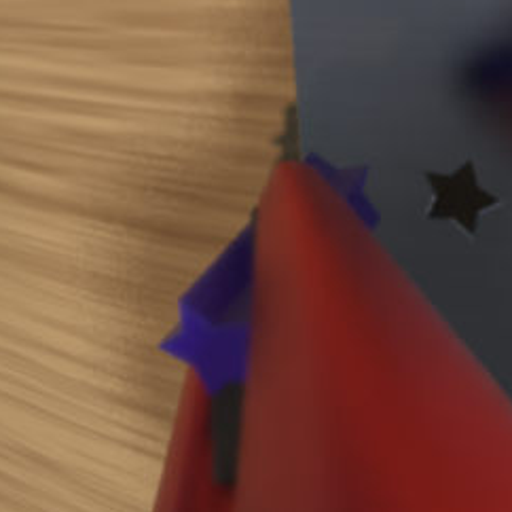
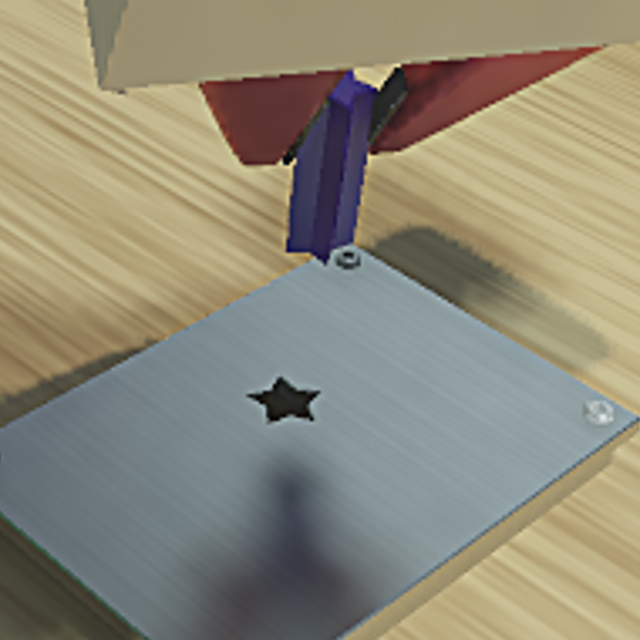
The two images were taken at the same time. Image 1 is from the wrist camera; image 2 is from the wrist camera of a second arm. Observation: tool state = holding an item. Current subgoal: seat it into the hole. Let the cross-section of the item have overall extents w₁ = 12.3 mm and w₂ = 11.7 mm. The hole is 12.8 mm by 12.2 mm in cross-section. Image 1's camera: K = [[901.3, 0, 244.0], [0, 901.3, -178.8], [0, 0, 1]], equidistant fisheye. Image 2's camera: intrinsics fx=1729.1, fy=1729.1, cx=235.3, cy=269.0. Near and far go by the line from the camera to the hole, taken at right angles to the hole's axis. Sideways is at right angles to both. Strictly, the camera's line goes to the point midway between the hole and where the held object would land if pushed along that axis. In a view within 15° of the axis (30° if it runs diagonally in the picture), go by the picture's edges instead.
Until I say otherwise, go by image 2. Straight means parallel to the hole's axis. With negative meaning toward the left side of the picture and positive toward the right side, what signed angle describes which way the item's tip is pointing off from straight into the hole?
-2.0°
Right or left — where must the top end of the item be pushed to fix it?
It must be pushed to the left.
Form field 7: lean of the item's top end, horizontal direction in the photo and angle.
Right, 2.0°
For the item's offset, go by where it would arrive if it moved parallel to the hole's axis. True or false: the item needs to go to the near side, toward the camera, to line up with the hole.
True
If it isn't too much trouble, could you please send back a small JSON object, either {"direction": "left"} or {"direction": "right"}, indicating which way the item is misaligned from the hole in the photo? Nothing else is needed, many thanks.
{"direction": "right"}
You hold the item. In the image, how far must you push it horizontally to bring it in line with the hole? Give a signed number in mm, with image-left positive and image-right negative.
+2.7 mm
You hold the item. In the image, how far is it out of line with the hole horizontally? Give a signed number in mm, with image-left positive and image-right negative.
-2.7 mm
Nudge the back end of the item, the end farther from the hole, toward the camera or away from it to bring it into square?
Away from it
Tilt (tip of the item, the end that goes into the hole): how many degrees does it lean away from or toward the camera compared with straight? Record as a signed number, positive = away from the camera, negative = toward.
8.6°
